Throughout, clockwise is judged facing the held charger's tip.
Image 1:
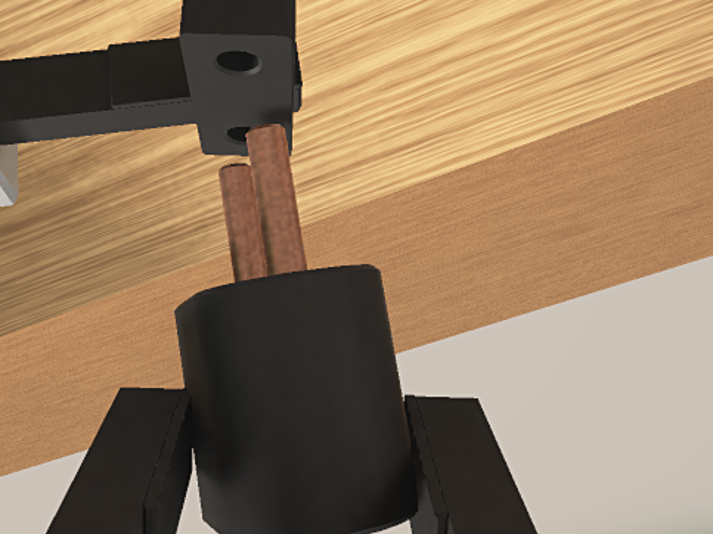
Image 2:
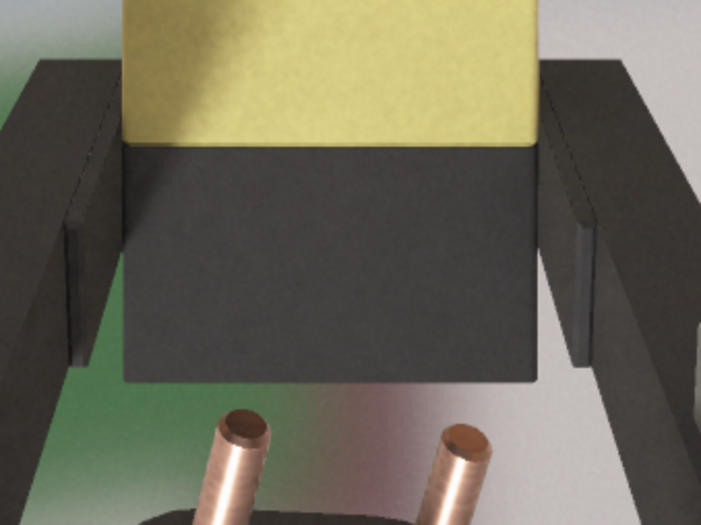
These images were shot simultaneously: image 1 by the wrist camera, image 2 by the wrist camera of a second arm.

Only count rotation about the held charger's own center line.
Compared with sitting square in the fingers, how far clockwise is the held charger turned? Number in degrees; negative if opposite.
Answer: -14
